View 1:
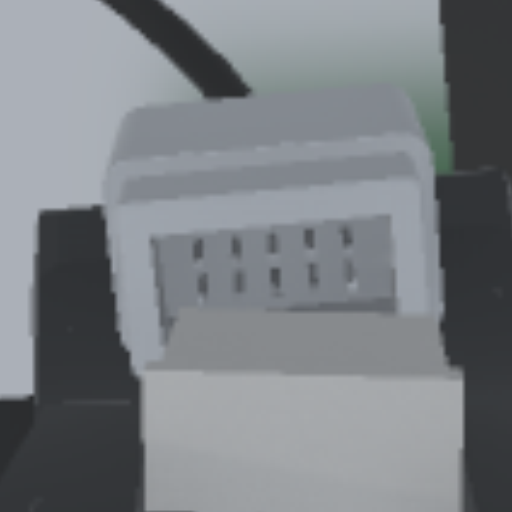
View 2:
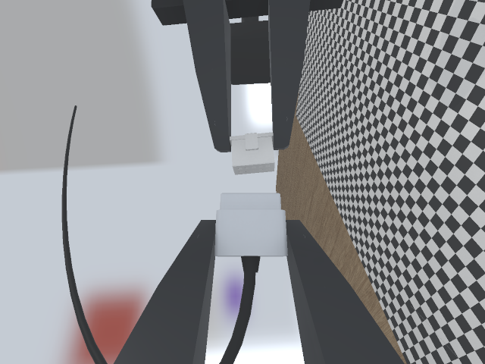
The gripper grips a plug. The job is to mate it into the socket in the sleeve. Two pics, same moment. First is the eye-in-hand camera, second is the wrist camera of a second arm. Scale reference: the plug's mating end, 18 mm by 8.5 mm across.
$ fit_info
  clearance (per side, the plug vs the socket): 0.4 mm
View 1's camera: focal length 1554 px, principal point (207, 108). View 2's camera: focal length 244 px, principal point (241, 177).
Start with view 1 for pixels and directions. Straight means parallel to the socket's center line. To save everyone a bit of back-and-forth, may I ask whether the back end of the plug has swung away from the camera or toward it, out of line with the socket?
Toward
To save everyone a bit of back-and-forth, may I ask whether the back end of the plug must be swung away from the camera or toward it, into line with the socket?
Away
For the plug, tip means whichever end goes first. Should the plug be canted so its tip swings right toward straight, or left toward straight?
Left
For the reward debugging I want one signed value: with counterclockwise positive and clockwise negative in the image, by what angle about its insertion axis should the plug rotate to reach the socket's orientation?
6°
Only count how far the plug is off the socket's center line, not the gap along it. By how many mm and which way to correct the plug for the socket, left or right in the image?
1.9 mm left
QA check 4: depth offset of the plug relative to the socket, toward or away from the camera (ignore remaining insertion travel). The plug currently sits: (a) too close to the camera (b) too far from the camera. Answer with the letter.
b
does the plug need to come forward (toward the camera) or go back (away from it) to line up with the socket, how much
forward, 1.9 mm
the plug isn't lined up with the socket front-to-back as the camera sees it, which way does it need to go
forward, toward the camera
